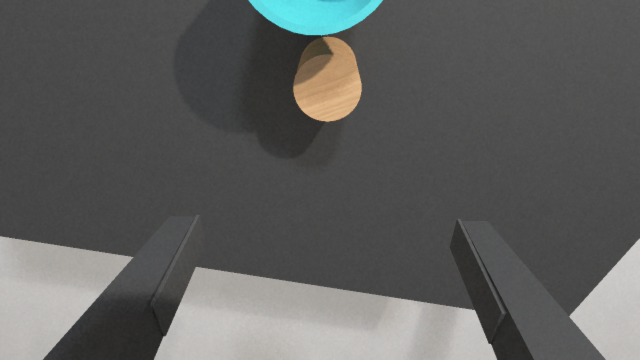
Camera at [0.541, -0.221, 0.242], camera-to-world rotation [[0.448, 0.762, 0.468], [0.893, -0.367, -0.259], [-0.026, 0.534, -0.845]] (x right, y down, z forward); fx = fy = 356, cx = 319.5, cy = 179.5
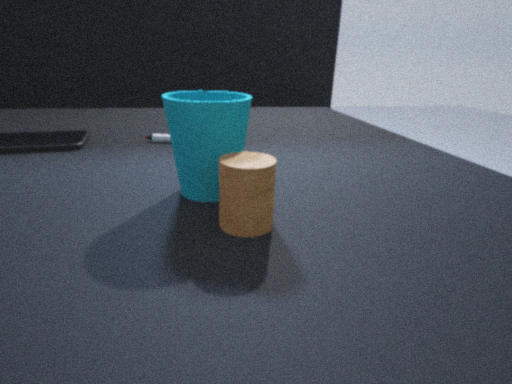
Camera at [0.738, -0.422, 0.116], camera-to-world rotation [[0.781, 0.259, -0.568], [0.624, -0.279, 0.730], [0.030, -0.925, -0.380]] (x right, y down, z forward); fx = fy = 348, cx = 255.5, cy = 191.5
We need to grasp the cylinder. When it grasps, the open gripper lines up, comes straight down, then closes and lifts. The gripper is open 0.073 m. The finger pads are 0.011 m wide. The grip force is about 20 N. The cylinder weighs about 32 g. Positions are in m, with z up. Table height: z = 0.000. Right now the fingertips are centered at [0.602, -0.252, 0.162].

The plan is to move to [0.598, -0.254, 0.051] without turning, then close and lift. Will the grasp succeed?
No.

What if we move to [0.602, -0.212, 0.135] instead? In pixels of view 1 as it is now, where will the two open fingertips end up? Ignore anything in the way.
[327, 135] and [552, 137]

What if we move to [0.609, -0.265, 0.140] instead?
[204, 213] and [405, 216]

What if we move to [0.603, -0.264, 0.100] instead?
[224, 150] and [386, 152]

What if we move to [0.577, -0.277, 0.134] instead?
[126, 148] and [337, 151]

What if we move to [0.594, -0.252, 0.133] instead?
[214, 158] and [422, 161]

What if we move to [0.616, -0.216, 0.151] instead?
[332, 197] and [568, 201]

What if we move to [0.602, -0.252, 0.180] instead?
[182, 273] and [473, 279]

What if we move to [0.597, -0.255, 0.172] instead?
[169, 243] and [445, 247]
